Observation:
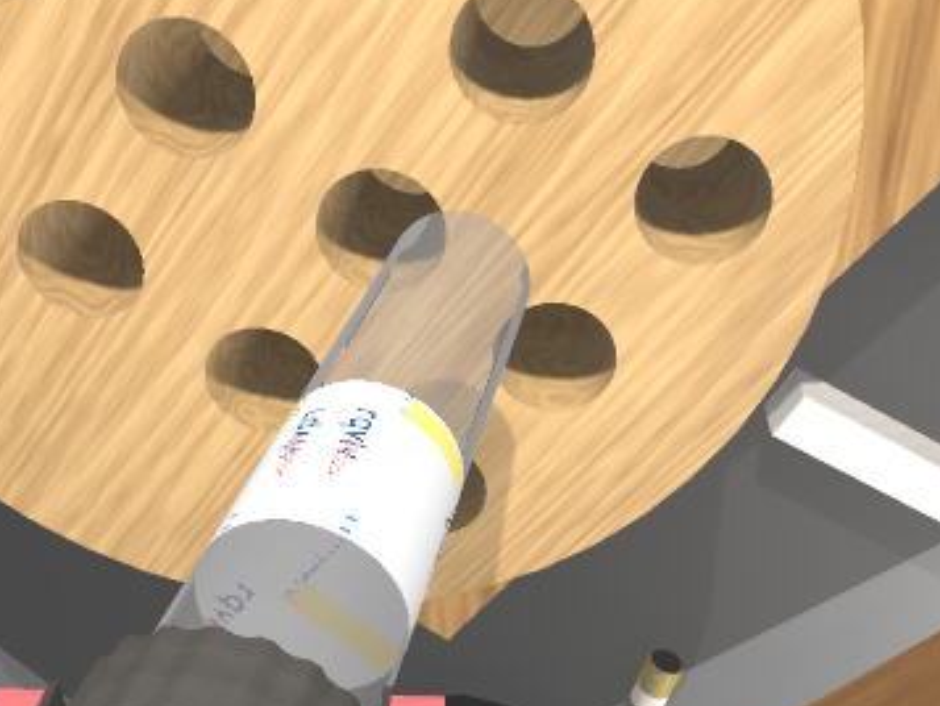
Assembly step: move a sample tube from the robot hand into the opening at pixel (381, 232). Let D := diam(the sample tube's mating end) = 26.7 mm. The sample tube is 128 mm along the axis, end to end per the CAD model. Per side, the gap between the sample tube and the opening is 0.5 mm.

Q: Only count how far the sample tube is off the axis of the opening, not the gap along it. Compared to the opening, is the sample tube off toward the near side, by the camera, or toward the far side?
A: Toward the near side, 8.2 mm.

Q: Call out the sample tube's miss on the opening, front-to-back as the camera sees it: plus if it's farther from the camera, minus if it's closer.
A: -8.2 mm

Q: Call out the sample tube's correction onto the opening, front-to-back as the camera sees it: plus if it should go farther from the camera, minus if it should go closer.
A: +8.2 mm

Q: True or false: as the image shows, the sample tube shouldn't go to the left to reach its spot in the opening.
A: False

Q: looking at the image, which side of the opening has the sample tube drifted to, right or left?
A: right

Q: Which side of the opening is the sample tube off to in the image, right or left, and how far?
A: Right, 17.4 mm

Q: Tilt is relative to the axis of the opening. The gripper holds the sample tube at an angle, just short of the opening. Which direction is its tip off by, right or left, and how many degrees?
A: Right, 6.6 degrees

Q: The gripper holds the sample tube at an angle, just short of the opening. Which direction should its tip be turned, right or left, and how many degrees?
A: Left, 6.6 degrees
